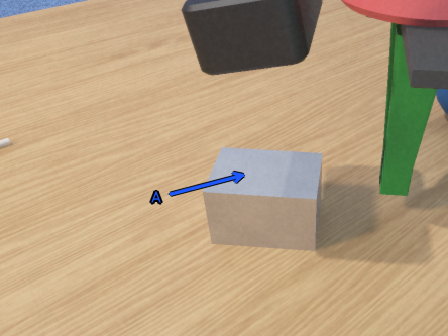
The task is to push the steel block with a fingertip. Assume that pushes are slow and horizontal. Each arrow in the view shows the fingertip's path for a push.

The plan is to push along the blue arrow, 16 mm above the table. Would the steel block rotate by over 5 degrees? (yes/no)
yes
